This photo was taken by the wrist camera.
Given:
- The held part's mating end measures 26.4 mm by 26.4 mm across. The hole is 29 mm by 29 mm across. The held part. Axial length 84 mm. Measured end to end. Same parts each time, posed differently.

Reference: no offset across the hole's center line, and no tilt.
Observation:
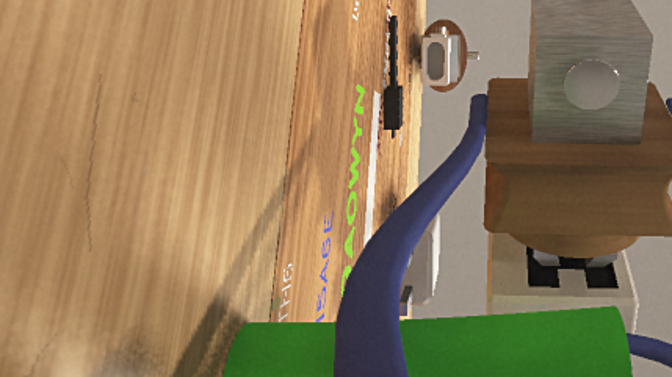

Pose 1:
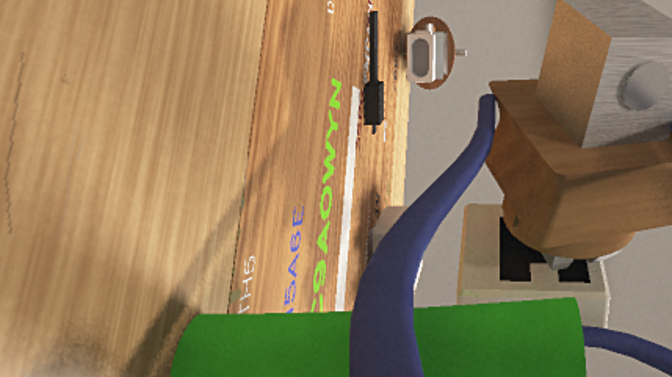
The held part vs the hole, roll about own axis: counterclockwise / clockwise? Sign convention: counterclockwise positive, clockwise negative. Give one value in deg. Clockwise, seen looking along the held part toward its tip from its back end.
23.7
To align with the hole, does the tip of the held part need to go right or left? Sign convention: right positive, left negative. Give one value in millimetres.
-7.2
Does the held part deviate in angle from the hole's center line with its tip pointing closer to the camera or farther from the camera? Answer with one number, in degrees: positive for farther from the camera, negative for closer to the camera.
-2.0

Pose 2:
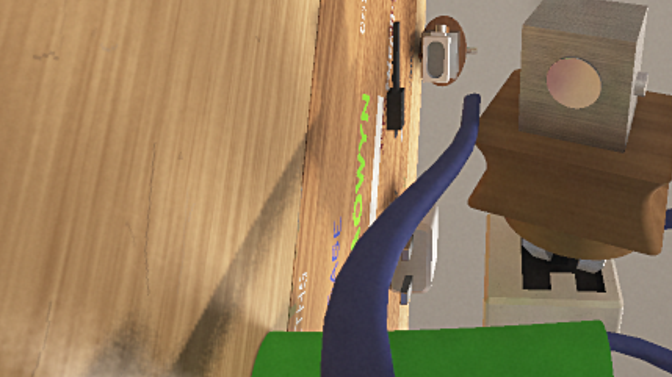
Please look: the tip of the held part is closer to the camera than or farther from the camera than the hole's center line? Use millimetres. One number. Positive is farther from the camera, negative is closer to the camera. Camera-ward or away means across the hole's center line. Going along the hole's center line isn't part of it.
-9.9
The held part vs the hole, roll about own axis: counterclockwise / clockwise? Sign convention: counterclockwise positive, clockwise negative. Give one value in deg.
-19.2
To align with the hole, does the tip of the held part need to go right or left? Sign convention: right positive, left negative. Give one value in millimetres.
-2.8
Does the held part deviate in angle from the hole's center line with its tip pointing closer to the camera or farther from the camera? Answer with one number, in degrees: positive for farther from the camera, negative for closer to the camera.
-2.3

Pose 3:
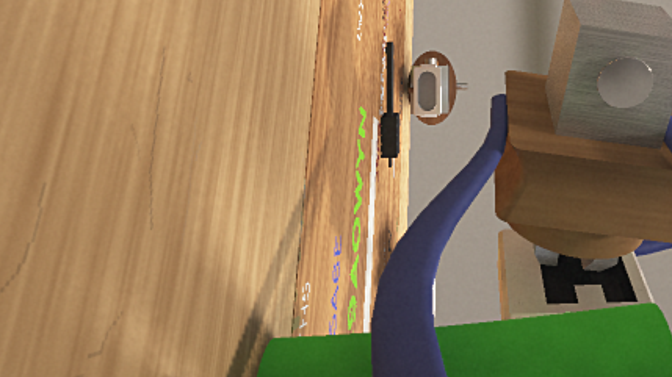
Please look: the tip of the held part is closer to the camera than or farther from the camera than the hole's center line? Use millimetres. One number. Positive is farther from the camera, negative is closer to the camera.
0.9
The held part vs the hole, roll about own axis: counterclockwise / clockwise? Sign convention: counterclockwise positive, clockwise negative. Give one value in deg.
-1.3
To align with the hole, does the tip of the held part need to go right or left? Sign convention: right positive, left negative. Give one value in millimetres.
6.4
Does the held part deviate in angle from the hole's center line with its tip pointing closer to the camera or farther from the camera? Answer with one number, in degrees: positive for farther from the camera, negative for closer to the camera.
1.0

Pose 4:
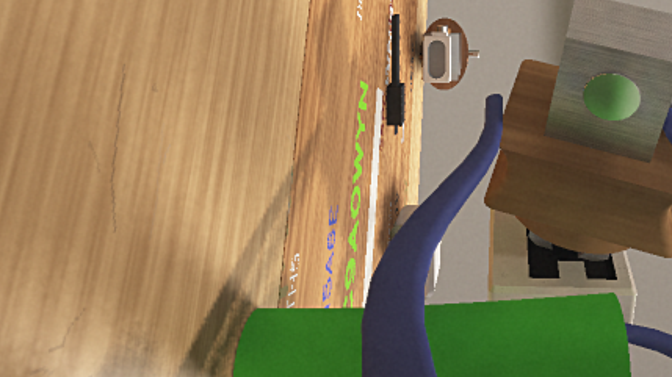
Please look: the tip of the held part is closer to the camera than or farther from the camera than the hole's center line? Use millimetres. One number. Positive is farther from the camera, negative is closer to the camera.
2.1
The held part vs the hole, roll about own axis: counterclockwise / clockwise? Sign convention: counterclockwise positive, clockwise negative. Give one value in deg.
-11.9
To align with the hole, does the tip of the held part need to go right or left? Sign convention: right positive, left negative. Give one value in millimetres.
0.4
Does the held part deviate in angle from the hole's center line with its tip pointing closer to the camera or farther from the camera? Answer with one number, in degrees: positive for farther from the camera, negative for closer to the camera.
5.8
